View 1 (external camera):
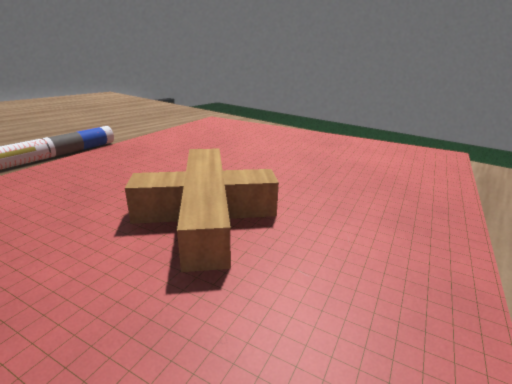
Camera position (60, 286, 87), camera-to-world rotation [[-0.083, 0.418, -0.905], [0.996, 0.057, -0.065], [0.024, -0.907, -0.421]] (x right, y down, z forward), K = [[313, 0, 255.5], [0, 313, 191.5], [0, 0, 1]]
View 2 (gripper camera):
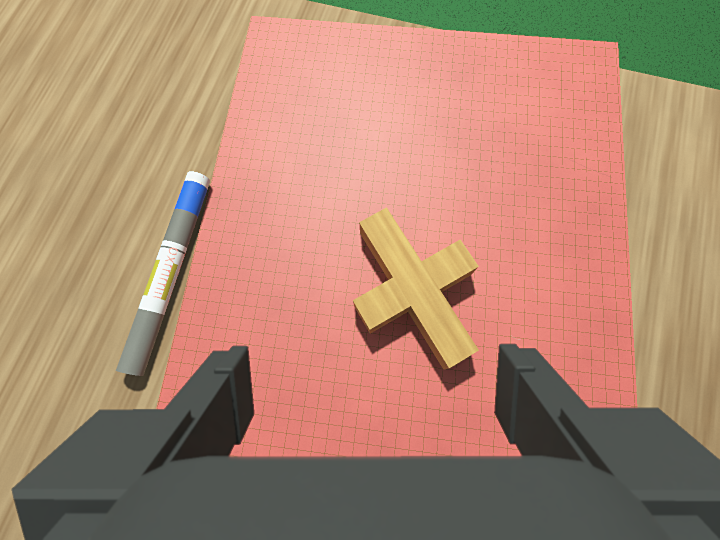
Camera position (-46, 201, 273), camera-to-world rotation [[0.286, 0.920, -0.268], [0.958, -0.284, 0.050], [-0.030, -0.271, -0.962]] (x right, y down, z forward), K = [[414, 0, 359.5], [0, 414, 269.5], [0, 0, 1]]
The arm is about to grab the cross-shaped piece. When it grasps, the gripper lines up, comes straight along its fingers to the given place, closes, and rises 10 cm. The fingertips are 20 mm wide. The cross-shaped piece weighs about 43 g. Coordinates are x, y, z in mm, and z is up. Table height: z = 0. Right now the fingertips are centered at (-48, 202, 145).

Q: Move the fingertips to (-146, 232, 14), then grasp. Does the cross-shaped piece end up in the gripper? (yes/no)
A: yes

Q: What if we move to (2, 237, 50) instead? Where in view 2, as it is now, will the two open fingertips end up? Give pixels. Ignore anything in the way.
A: (397, 462) and (546, 462)

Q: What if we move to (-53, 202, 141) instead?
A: (251, 363) and (486, 362)

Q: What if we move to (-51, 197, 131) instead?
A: (248, 374) and (467, 373)

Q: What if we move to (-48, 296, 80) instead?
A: (489, 322) and (649, 320)

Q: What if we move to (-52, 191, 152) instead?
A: (206, 374) and (462, 373)

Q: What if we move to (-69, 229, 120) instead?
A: (329, 304) and (525, 302)

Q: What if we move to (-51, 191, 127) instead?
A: (233, 382) and (447, 381)

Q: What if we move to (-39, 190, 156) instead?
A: (205, 425) and (477, 424)
